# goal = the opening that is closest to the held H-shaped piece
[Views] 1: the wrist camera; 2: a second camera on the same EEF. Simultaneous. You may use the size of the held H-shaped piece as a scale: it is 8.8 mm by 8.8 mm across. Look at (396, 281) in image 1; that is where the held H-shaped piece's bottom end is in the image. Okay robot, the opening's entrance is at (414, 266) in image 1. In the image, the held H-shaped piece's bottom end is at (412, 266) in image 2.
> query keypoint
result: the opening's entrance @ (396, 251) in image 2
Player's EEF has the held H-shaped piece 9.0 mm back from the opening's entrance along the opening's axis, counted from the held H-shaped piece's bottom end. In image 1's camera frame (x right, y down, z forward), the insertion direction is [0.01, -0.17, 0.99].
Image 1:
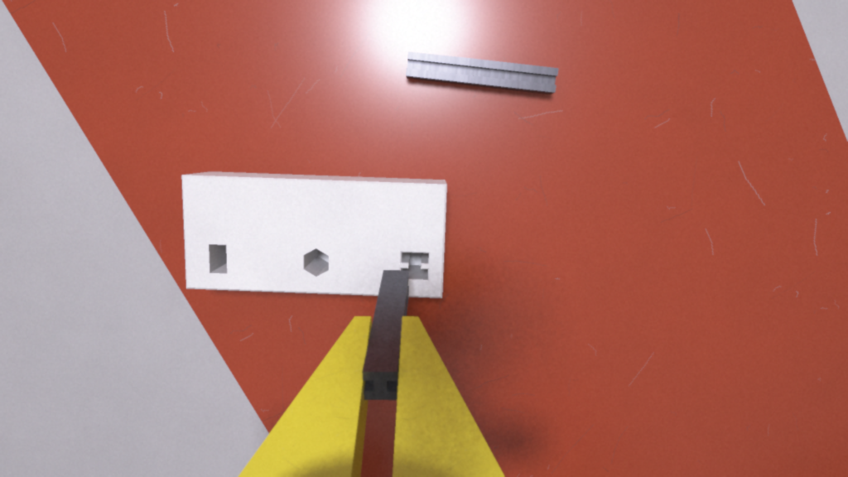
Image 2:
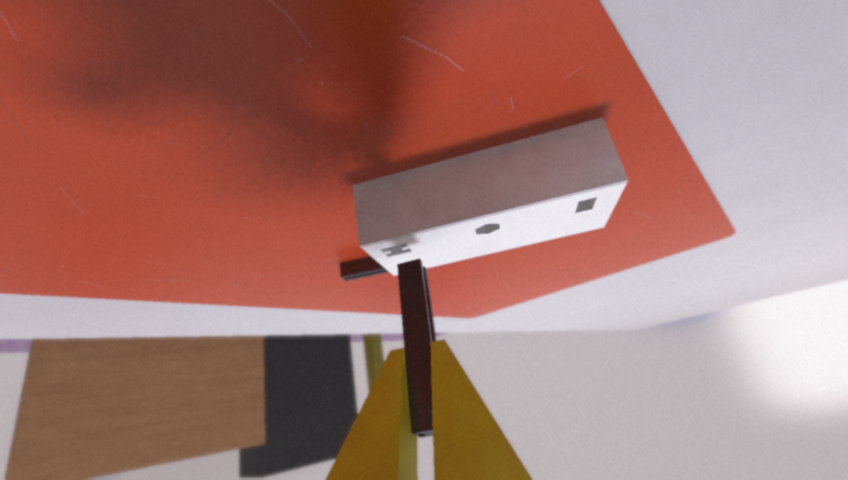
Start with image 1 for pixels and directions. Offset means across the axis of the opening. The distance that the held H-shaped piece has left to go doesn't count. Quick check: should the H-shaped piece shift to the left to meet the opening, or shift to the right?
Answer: It should shift to the right.
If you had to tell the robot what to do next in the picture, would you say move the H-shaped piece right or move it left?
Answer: I'd say move it right.
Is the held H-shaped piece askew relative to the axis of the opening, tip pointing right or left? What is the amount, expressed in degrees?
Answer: Right, 0.7°
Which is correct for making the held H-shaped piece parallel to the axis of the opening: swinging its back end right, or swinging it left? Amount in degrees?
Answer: Right, 0.7°
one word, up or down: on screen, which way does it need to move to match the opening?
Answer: up
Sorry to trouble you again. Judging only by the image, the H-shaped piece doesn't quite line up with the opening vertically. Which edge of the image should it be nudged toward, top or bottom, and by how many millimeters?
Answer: Top, 3 mm
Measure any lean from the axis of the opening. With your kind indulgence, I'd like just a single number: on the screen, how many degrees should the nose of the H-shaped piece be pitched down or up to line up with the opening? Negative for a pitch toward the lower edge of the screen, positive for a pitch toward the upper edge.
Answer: -13.6°
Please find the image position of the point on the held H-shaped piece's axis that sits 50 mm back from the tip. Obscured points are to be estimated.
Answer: (382, 369)
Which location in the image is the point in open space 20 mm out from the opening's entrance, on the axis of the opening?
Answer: (412, 279)
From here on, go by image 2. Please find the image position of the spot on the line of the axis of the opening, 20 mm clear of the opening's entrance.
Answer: (403, 301)
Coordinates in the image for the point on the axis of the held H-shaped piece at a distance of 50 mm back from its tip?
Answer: (428, 409)
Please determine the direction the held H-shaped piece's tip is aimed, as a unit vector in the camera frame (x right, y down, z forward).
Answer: [-0.11, -0.81, 0.58]
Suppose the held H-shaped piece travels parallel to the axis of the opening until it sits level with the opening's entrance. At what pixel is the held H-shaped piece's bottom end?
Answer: (408, 244)
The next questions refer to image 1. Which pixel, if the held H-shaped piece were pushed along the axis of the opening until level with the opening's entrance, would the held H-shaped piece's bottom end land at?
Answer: (397, 275)
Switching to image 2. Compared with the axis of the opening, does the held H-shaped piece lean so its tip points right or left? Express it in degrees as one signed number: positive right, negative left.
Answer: +2.7
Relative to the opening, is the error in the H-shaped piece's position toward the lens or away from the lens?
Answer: Toward the lens
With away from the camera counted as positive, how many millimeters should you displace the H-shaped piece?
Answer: 5 mm
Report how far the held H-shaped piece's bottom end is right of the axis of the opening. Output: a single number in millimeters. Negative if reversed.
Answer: +5
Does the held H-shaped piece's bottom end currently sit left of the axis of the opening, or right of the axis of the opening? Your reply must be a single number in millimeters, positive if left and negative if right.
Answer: -5
